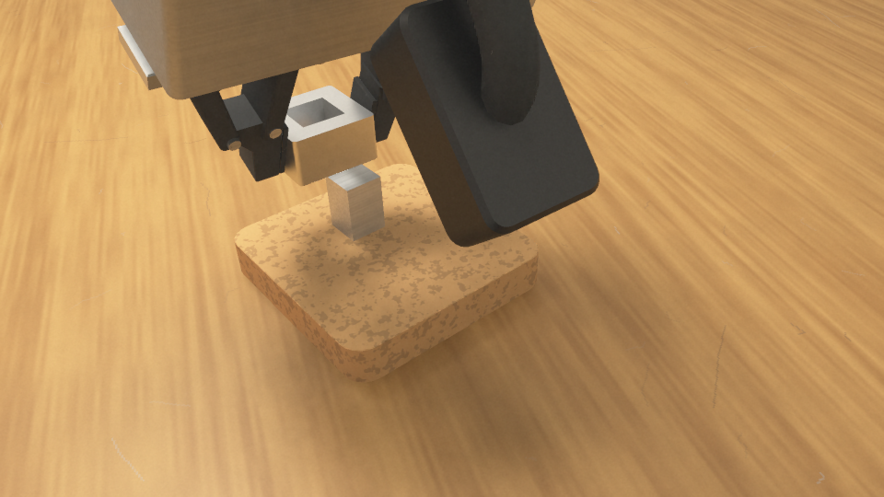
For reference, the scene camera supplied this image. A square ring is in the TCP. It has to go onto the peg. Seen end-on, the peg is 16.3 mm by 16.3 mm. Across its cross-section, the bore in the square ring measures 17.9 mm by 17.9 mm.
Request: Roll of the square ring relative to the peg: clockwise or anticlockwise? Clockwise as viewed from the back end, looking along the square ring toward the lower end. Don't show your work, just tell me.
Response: Clockwise
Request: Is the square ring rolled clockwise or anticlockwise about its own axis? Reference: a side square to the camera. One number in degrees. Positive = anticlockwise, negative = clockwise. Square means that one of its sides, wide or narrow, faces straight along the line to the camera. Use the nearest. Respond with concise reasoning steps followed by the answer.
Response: Across its lower end, its midline runs from (280, 169) to (356, 141)
Square to the camera, that would run from (275, 160) to (362, 149)
So it's rolled about 25° anticlockwise
Final answer: 25
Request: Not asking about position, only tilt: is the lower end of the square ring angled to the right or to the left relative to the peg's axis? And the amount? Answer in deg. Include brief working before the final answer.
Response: Lower end at (319, 155)
10 mm back along its center line: (316, 132)
If it were straight, that would be at (316, 132)
The difference has a component of 0.0 px to the right
At about 2.59 px/mm, that's 0.0 / 2.59 = 0.0 mm
Its back end leans asin(0.0 / 10) = 0° that way
Final answer: 0°
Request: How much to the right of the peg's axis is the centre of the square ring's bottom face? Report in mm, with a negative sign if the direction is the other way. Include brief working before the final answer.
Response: Lower end at (319, 155), peg at (352, 175)
Gap along the axis ≈ 10.6 mm
Pushed straight on, it lands at (322, 177)
Its miss has a component of 30.0 px to the left
Scale that way ≈ 2.48 px/mm
Offset = 30.0 / 2.48 = 12.1 mm
Final answer: -12.1
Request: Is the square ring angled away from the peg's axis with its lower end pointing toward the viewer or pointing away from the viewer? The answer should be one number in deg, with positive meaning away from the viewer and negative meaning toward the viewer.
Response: 0
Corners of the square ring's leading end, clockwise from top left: (261, 151), (335, 126), (379, 158), (300, 187)
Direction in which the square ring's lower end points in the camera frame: [0.04, 0.80, 0.60]
